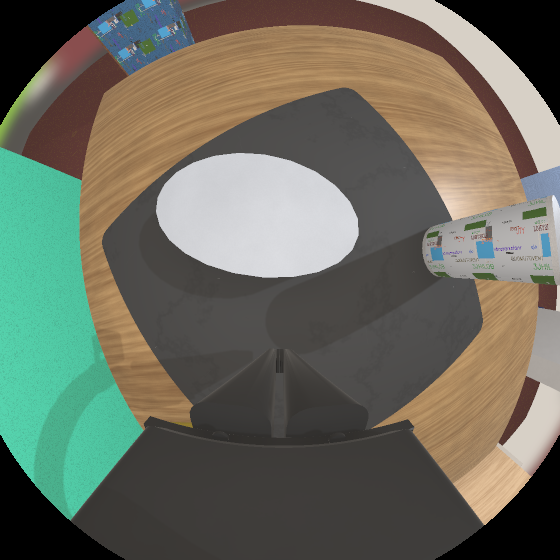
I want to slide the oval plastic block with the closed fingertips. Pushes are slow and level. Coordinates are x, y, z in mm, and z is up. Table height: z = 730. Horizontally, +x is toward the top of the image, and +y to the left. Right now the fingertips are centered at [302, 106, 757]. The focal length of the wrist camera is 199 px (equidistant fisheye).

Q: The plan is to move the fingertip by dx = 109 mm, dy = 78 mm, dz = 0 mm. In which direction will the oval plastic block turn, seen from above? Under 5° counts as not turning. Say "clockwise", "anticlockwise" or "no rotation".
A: clockwise

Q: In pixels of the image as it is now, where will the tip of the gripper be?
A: [176, 206]
